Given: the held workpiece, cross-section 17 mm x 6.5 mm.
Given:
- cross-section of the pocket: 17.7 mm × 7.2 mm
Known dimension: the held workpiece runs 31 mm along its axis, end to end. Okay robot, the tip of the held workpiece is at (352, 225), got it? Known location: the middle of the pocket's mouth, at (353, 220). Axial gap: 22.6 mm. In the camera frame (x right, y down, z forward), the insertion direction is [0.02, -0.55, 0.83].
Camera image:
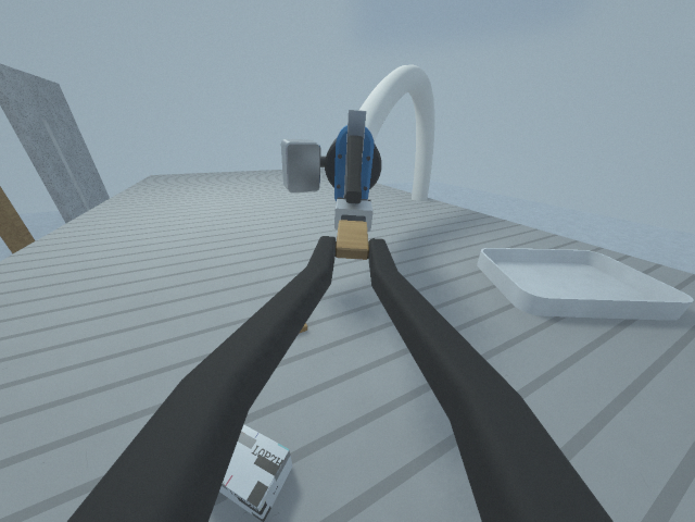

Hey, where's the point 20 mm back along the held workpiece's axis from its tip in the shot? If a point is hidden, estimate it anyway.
(352, 242)
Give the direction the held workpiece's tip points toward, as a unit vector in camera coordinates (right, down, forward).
[0.03, -0.60, 0.80]
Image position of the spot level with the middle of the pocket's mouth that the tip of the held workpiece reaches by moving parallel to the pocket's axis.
(352, 210)
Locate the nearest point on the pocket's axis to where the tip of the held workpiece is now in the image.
(353, 235)
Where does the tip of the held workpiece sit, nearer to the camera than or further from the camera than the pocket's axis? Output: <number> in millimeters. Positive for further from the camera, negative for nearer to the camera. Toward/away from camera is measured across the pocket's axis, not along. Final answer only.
-7
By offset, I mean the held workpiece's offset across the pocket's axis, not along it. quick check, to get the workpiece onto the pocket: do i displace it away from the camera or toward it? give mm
away from the camera, 7 mm
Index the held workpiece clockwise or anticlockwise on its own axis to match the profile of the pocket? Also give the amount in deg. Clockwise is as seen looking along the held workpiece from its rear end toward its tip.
0°
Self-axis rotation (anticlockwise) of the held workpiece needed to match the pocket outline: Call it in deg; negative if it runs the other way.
0
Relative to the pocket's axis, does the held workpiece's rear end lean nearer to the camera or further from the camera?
further
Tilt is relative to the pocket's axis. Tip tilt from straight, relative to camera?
3° toward the camera.
